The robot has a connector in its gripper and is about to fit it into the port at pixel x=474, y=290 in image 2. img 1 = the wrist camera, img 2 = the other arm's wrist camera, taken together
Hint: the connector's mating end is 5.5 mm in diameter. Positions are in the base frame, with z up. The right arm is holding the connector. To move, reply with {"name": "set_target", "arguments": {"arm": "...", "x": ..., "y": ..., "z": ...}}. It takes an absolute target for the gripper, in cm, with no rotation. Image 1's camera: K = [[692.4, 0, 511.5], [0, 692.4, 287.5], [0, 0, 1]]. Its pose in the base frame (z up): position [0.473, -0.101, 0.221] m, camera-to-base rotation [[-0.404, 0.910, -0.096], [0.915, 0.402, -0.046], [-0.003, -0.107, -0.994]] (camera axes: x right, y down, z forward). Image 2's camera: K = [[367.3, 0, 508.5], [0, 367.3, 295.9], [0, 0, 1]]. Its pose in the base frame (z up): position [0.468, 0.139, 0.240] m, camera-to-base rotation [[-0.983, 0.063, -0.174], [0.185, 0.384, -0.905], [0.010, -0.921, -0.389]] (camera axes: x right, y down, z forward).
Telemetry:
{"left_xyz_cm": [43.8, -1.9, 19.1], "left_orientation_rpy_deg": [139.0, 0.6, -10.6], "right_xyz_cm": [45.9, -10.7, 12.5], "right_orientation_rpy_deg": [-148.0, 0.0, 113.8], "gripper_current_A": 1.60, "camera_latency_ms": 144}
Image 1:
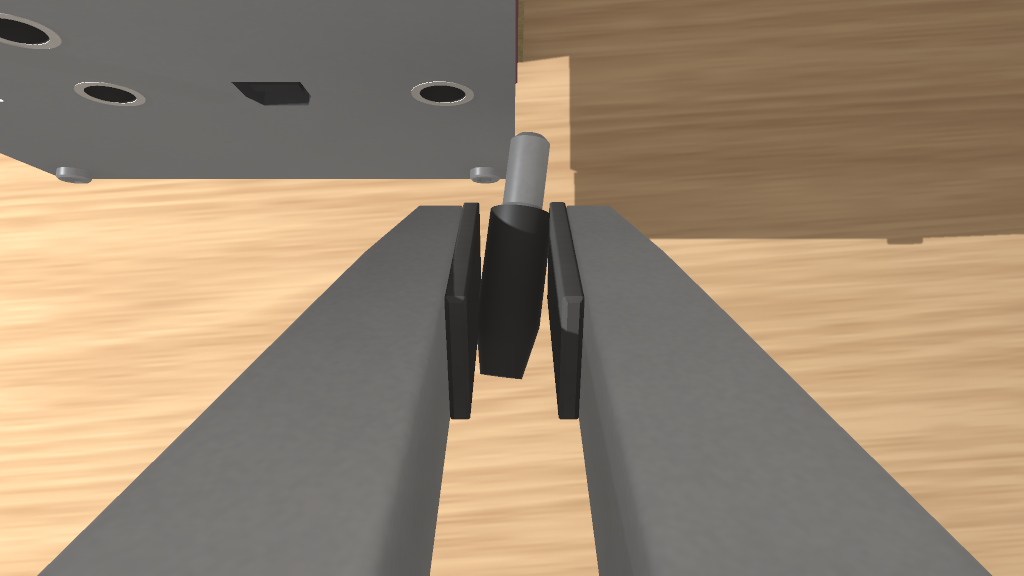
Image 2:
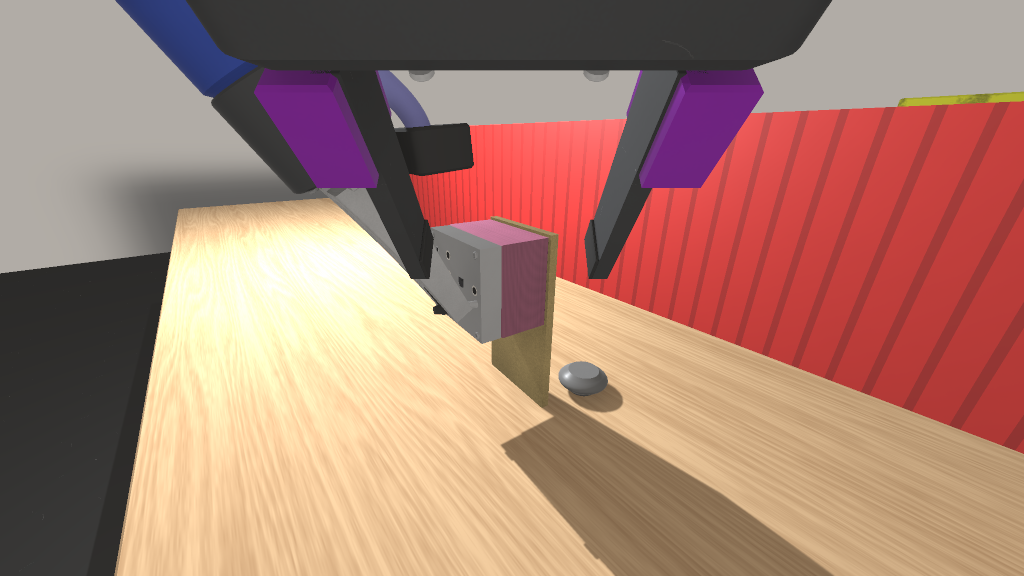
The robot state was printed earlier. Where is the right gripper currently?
[45.9, -10.7, 12.5]
